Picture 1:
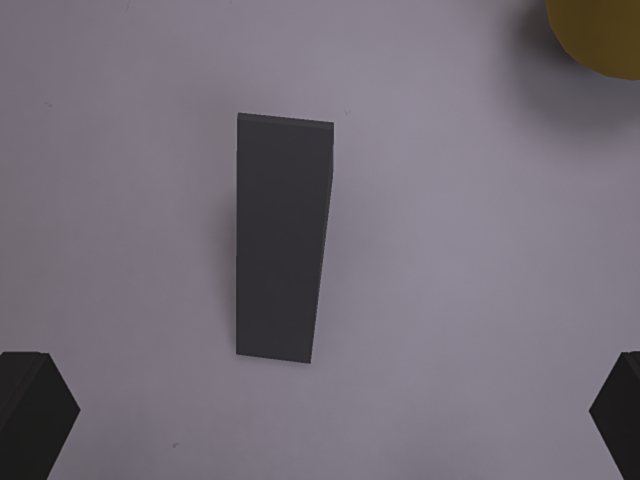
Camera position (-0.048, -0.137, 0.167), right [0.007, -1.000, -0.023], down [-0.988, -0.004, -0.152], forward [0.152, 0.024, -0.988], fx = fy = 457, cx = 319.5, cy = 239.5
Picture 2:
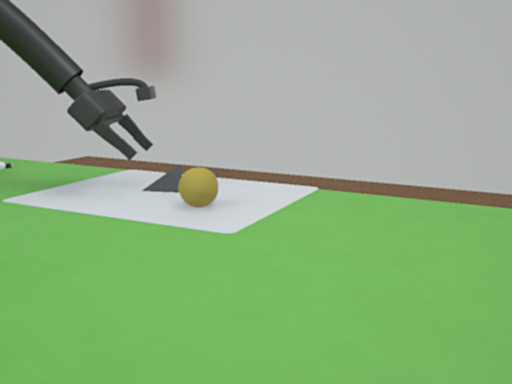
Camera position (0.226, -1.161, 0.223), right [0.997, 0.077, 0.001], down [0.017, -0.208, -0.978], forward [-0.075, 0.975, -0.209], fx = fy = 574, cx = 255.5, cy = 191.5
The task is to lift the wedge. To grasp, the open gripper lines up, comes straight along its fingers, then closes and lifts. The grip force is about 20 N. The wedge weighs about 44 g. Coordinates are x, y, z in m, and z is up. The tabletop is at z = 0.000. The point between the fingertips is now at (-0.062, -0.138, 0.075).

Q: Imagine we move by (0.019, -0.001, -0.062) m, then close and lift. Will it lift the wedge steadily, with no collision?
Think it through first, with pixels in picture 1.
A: Open fingertips: (179, 296) and (489, 295)
Their height above the table: 0.013 m
Way in: clear.
The fingers overlap it by 0.007 m from their tips.
Width at the pads: 0.029 m
Once gripped, the pads press on it about 5° from head-on.
Weight: about 44 g
Center of mass: (285, 226)
The pads can hold that.
Answer: Yes

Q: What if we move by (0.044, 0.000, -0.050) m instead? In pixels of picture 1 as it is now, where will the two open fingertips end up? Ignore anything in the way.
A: (169, 215) and (496, 213)

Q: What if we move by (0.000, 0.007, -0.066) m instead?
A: (156, 351) and (465, 351)

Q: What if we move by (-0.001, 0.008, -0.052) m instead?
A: (138, 358) and (476, 357)

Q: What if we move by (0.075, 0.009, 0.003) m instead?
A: (49, 23) and (536, 15)
